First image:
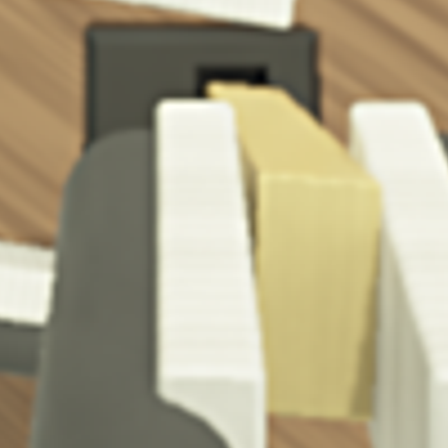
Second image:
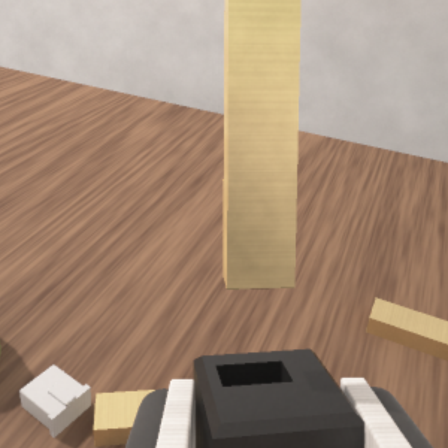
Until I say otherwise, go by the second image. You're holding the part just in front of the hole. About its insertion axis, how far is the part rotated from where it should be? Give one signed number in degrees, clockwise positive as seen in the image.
+4°
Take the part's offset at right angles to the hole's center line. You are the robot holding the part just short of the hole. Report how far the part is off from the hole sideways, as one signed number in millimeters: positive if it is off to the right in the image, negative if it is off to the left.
+0.6 mm
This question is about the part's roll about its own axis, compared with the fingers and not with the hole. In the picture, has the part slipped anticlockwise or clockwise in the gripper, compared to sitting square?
clockwise
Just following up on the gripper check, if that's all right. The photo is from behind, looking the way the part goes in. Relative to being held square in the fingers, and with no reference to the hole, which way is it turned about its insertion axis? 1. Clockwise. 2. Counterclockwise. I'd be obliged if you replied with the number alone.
1
